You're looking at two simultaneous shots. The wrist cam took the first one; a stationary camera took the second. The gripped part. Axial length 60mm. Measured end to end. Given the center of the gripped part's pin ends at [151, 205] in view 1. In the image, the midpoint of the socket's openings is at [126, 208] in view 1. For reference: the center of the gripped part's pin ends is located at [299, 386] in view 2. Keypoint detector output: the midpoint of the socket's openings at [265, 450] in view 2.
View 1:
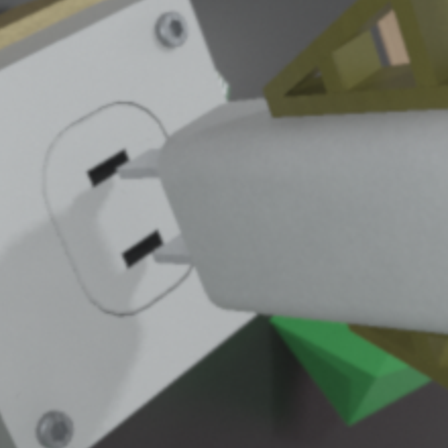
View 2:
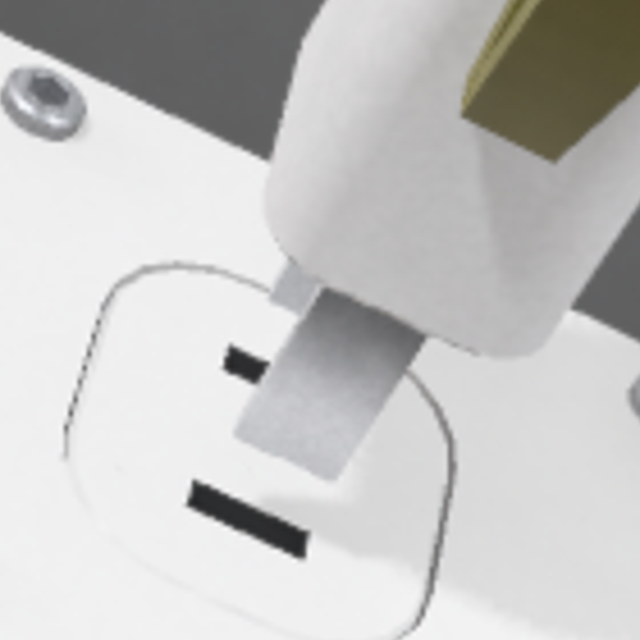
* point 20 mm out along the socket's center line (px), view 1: [220, 209]
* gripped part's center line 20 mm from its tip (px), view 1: [251, 206]
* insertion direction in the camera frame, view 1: [-0.66, 0.00, 0.75]
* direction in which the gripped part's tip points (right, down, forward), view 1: [-0.66, 0.00, 0.75]
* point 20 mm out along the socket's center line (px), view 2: [420, 203]
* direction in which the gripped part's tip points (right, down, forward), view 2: [-0.44, 0.65, 0.62]
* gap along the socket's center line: 5.4 mm
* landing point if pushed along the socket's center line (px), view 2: [259, 450]
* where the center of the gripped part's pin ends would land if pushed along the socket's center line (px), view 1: [127, 205]
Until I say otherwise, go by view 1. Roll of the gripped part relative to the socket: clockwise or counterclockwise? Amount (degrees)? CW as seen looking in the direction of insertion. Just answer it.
0°
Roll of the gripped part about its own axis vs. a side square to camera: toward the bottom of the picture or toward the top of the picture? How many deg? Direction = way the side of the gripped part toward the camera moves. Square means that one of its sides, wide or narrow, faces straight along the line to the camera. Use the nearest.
27° down
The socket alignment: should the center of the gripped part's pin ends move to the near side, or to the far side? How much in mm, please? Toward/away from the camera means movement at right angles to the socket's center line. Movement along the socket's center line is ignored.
0.2 mm to the near side
